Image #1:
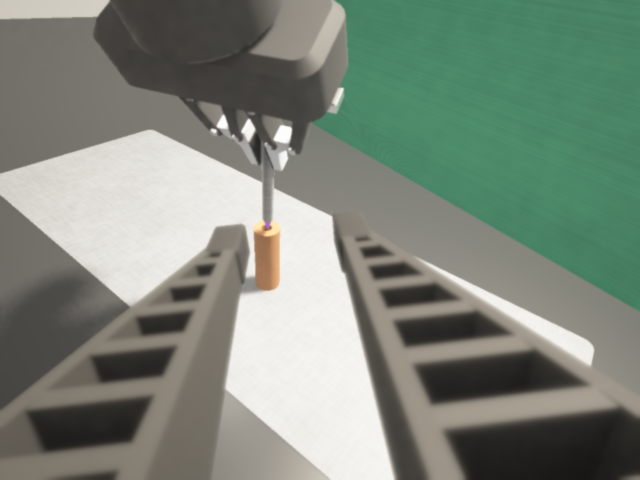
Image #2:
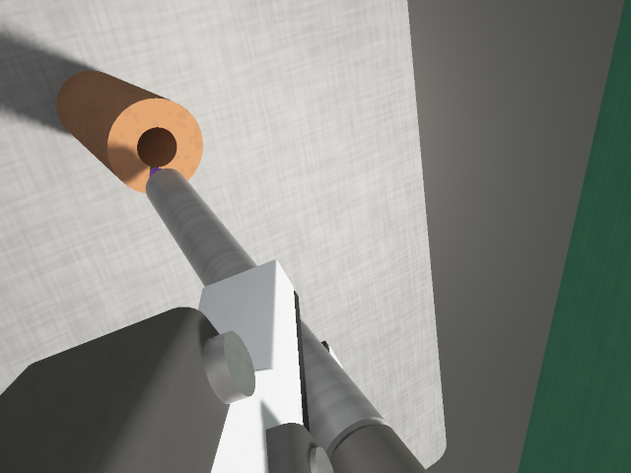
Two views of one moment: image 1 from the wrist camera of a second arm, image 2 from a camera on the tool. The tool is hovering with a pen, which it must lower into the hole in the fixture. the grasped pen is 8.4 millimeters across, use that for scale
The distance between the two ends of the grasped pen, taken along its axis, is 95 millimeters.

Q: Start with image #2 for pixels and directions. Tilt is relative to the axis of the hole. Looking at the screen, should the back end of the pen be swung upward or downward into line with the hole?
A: upward

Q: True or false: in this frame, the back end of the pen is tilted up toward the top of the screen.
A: False

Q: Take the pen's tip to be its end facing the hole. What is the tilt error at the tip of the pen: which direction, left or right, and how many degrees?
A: Right, 4°

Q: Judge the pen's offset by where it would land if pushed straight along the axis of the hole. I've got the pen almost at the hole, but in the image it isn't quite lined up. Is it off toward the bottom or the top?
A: bottom

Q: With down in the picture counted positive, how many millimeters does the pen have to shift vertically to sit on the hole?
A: -4.1 mm
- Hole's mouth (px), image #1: (266, 227)
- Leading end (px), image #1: (267, 229)
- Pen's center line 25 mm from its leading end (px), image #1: (267, 205)
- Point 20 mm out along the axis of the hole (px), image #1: (266, 206)
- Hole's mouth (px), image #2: (157, 147)
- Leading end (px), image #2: (151, 167)
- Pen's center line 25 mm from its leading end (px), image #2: (186, 214)
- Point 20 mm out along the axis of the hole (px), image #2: (189, 168)
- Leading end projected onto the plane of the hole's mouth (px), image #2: (150, 166)
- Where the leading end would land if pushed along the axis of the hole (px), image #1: (267, 231)

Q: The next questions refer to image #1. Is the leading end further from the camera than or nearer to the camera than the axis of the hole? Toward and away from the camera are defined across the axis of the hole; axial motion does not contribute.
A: Nearer

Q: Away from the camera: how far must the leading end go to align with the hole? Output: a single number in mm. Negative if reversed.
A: 4.5
